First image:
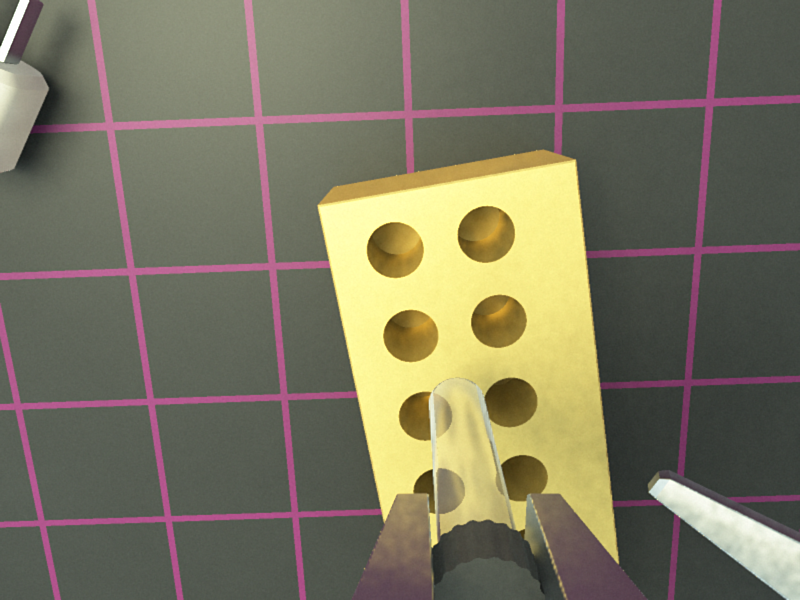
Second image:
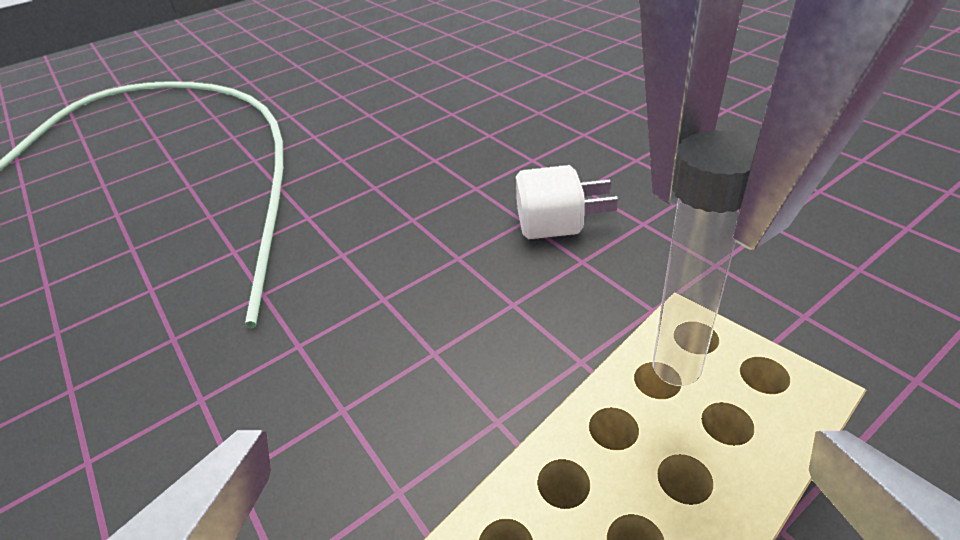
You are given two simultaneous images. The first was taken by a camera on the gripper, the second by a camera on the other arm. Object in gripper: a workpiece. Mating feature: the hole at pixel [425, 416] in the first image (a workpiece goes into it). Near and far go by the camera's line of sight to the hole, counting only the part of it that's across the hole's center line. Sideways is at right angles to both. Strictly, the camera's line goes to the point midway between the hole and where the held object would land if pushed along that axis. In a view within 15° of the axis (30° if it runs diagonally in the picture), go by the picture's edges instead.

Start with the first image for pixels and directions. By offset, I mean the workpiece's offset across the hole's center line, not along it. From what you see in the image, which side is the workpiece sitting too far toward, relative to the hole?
The right
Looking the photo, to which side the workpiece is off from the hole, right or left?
Right
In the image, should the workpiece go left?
Yes
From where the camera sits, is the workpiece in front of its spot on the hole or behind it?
in front
